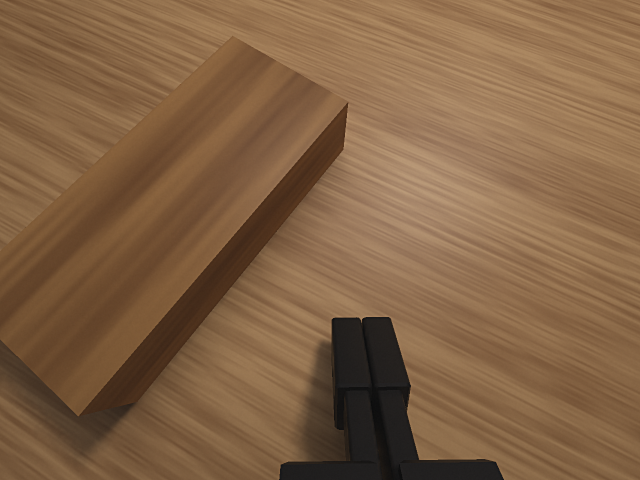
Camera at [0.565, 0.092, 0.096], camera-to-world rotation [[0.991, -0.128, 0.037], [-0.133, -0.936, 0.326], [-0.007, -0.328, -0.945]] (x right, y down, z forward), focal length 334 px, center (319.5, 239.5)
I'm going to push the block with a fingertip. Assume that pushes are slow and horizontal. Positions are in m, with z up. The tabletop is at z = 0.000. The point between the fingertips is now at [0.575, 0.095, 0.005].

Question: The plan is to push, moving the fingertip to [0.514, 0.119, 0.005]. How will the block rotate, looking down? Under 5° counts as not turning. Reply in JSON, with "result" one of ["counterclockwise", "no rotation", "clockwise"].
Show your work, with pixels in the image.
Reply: The push goes from [360, 337] to [129, 279].
In the image, it goes mostly left.
The center of mass is at [188, 207]. Projected to the push's height, it's at [196, 216].
The push's line passes below the center of mass.
Pushing left, below the center of mass, turns it clockwise.
Answer: {"result": "clockwise"}
